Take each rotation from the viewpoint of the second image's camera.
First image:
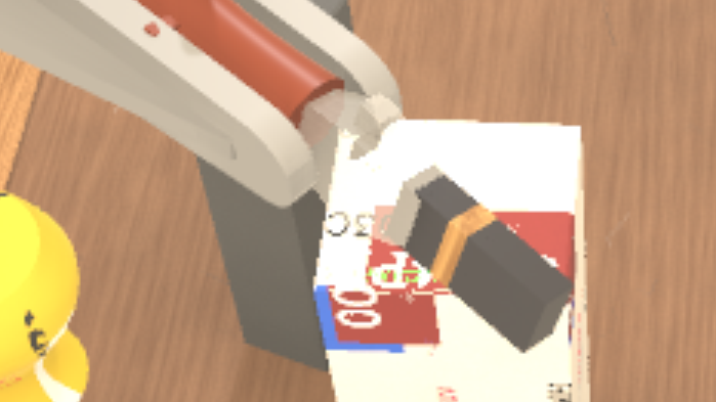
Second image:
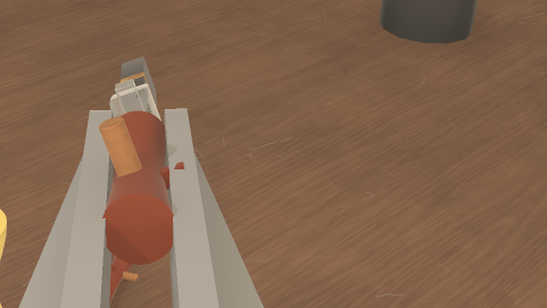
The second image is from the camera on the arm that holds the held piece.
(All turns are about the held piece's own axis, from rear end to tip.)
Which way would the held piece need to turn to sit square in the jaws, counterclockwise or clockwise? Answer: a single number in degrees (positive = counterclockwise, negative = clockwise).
-19
